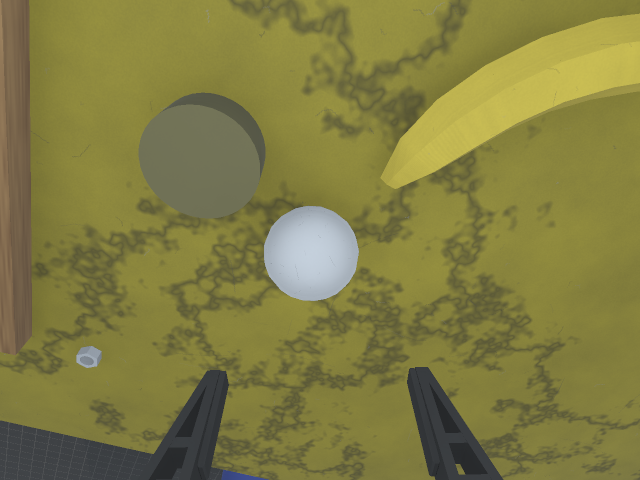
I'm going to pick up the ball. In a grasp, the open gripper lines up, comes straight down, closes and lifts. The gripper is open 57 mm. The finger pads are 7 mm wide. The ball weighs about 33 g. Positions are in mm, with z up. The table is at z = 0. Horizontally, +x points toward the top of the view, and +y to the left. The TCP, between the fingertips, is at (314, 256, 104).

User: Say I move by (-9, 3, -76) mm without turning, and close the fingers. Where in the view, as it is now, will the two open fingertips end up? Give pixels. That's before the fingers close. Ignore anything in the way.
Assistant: (252, 262) and (367, 261)

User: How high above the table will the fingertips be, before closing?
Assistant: 28 mm

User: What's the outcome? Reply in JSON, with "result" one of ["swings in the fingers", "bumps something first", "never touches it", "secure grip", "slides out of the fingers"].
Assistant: {"result": "secure grip"}
